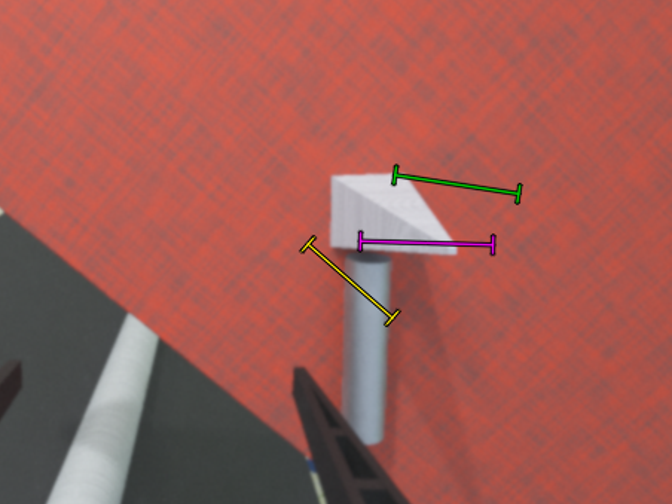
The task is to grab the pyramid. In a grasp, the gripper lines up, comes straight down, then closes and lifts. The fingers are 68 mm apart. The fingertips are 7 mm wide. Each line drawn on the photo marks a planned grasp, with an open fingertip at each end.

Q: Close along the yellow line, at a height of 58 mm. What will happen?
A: The fingers miss it, and close on air.
